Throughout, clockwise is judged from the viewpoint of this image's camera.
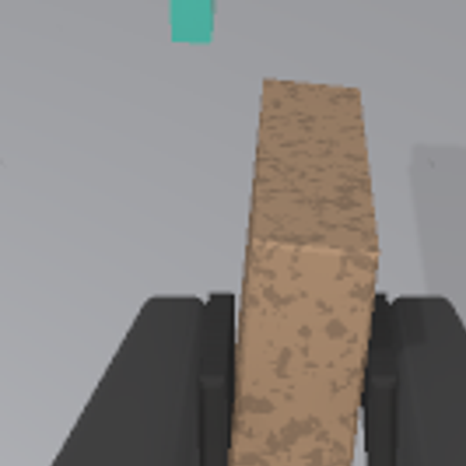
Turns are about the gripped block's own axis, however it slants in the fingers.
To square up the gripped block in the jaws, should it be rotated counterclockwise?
Yes
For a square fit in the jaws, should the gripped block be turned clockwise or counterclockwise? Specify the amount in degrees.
Counterclockwise, 6°
